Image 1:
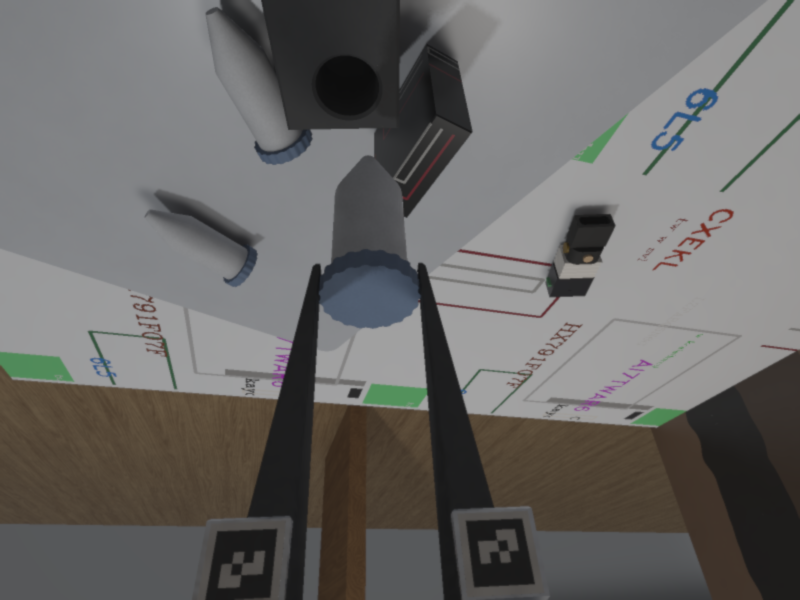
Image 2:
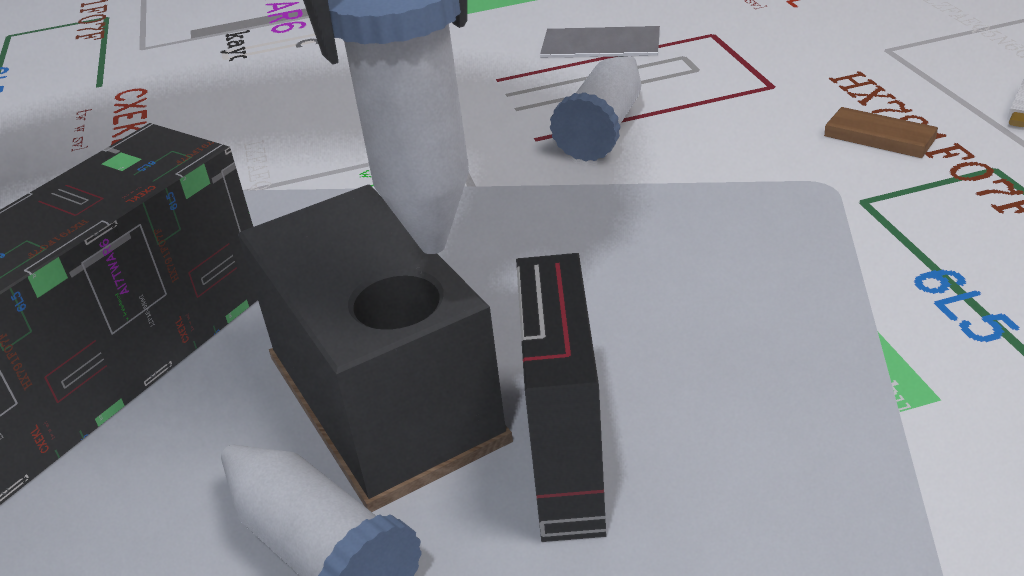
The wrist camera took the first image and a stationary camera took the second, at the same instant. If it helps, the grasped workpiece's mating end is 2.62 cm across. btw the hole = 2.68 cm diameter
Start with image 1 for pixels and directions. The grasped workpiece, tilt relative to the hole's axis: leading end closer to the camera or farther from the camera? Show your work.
Leading end at x=368, y=161
50 mm back along its center line: x=369, y=246
If it were straight, that would be at x=367, y=250
The difference has a component of 4.1 px closer to the camera
At about 1.9 px/mm, that's 4.1 / 1.9 = 2.2 mm
Its rear end leans asin(2.2 / 50) = 3° that way, so its leading end points farther from the camera
So: farther
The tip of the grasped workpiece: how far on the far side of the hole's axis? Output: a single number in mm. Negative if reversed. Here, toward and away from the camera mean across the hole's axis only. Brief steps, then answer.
Image 1: leading end at x=368, y=161, hole at x=347, y=89
Image 2: leading end at x=433, y=247, hole at x=395, y=298
Let g be the gap along the axis, d the offset away from image 1's camera, and s the offset to the right in image 1
s ≈ 9.5 mm
In image 1 it looks 27.1 mm out along the axis: 0.5 g + 0.86 d - 0.04 s = 27.1
In image 2 it looks 11.9 mm out along the axis: 0.8 g - 0.59 d + 0.14 s = 11.9
Solving: g = 25.7 mm, d = 17.0 mm
So: 17.0
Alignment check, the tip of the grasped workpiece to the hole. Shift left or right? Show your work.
Leading end at x=368, y=161, hole at x=347, y=89
Gap along the axis ≈ 25.7 mm
Pushed straight in, it lands at x=368, y=125
Its miss has a component of 21.9 px right
Scale that way ≈ 2.31 px/mm
Offset = 21.9 / 2.31 = 9.5 mm
So: left
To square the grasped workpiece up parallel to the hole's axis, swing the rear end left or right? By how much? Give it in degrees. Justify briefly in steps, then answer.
Leading end at x=368, y=161
50 mm back along its center line: x=369, y=246
If it were straight, that would be at x=367, y=250
The difference has a component of 1.1 px right
At about 2.81 px/mm, that's 1.1 / 2.81 = 0.4 mm
Its rear end leans asin(0.4 / 50) = 0° that way
So: 0°
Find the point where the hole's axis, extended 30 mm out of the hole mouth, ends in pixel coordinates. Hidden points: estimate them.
x=345, y=131
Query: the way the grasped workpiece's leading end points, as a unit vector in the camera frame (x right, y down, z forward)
[-0.05, -0.78, 0.62]
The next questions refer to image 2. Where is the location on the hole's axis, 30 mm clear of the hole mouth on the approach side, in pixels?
x=379, y=217
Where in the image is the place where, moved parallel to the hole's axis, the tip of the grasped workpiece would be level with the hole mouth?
x=445, y=317
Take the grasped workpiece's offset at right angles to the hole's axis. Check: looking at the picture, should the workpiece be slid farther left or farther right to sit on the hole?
Farther left
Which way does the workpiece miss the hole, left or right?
right
